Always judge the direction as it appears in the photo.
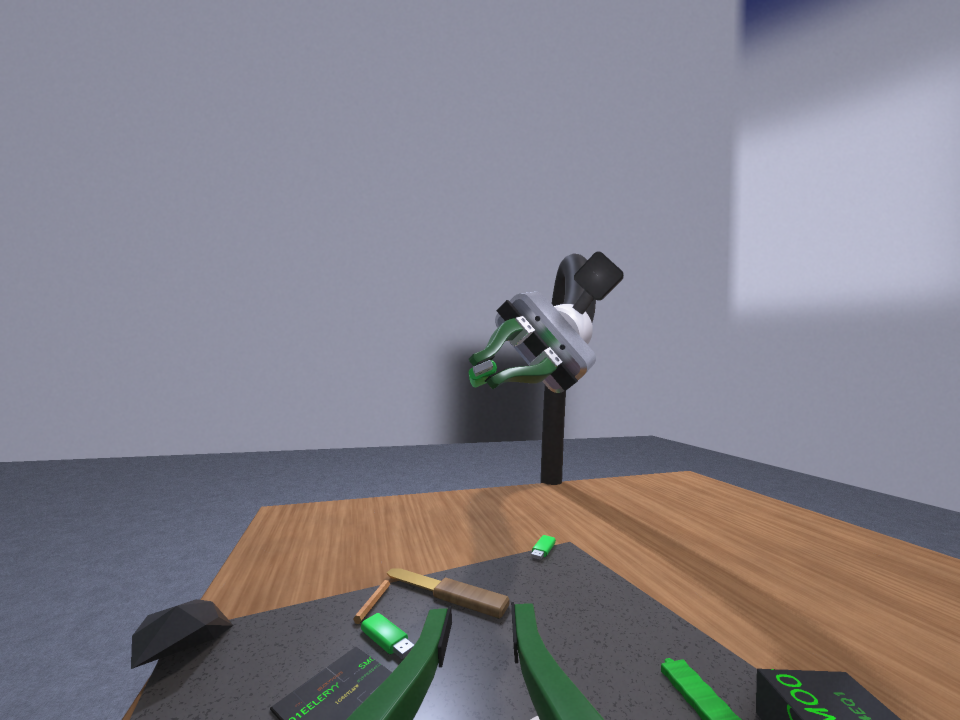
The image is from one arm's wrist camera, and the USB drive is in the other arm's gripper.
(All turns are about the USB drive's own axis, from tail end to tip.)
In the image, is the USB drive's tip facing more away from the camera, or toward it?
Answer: Toward
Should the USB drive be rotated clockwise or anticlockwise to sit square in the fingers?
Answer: Anticlockwise
